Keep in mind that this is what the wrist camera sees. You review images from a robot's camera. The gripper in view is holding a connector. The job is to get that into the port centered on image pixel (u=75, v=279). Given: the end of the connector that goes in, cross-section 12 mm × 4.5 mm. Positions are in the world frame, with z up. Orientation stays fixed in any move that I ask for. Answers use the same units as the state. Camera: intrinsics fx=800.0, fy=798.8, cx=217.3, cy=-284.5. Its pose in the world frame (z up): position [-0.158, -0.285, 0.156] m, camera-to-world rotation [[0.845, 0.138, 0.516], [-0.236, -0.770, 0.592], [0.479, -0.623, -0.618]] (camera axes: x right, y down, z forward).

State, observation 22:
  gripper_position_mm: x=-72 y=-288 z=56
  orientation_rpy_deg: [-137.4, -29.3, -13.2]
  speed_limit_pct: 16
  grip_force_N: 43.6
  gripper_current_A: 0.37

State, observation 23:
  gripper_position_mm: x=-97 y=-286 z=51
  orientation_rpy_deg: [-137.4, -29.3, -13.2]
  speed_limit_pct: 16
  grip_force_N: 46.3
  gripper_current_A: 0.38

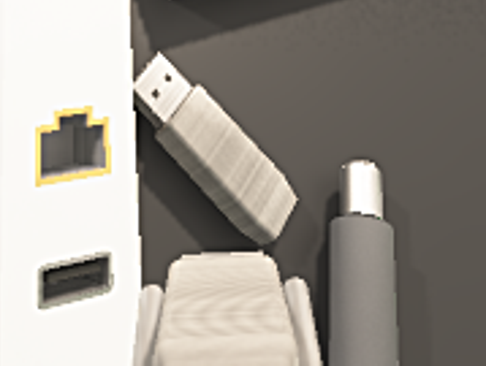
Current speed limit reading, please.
16%
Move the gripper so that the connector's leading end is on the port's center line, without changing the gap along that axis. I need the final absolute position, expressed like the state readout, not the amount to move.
x=-105 y=-290 z=50
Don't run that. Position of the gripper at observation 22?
x=-72 y=-288 z=56
